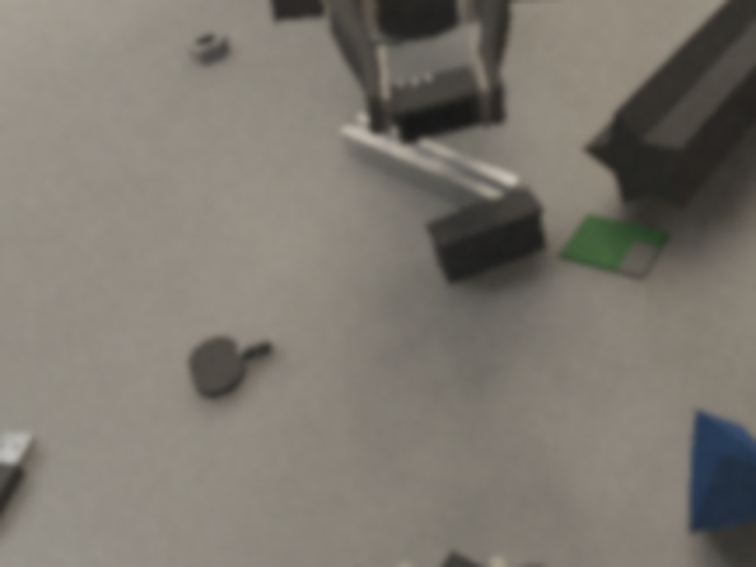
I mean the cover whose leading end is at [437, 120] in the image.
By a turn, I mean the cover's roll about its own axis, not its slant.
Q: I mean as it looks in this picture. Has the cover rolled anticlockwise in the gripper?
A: Yes
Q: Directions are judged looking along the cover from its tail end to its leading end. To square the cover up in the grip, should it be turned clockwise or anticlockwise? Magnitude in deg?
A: 12° anticlockwise
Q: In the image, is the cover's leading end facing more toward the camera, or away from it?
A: Toward
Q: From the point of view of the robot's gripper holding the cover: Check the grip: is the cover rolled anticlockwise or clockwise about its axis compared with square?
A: Clockwise
